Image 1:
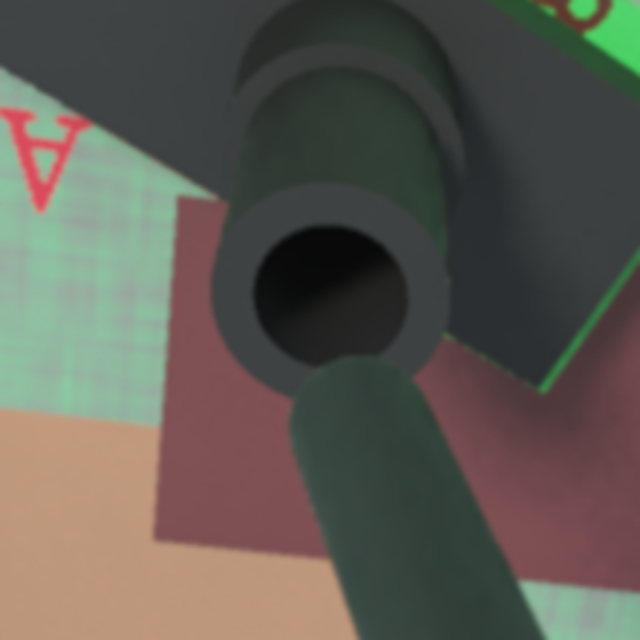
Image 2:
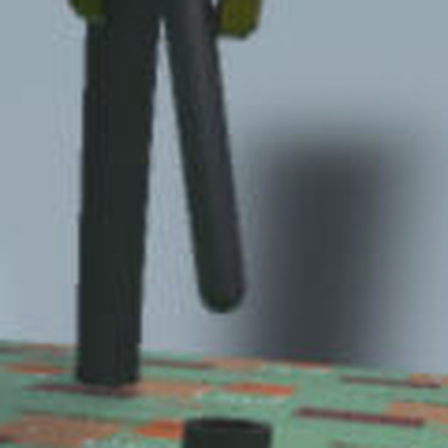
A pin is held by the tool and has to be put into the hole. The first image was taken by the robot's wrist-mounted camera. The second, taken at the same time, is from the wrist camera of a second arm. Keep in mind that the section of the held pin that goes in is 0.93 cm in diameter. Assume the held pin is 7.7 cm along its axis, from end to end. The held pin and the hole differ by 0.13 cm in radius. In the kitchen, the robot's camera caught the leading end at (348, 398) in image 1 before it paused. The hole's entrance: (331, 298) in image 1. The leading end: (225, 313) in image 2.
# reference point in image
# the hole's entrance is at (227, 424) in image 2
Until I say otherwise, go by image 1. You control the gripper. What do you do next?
Swing the pin's tail end 12° left, pivoting on its leading end. Move the pin 1.7 mm left and 1.8 mm away from the camera. Then push it straight in.
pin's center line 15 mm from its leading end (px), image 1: (393, 504)
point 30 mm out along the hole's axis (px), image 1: (315, 476)
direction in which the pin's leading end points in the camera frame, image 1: [-0.30, -0.50, 0.81]
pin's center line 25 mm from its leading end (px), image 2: (208, 175)
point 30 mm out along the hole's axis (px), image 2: (239, 268)
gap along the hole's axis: 21.7 mm
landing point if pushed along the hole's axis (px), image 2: (217, 425)
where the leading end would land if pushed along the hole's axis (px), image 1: (355, 278)
